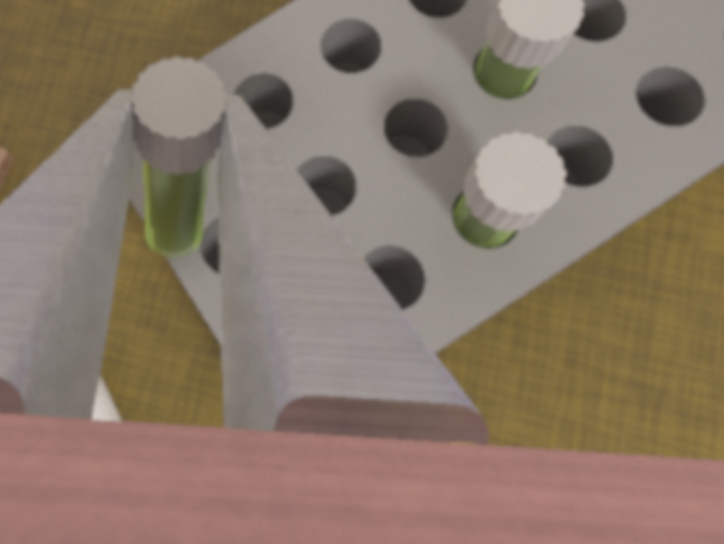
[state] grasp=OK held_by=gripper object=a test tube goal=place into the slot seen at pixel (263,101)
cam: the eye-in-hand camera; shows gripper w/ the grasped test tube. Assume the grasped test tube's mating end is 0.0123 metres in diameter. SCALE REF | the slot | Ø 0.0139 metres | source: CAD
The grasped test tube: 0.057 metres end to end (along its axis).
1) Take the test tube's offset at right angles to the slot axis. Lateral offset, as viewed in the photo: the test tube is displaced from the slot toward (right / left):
Left
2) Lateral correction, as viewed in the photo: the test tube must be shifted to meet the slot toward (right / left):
Right
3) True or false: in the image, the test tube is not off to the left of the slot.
False
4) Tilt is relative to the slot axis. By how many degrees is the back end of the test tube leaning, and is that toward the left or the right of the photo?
9°, toward the right.
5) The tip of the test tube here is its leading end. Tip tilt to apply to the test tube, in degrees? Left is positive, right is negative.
-9°
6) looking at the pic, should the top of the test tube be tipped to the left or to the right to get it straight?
left
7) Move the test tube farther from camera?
Yes
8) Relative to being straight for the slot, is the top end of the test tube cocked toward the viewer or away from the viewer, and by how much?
Away from the viewer, 8°
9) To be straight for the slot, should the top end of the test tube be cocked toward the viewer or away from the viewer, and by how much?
Toward the viewer, 8°
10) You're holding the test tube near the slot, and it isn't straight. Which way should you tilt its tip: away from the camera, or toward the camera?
away
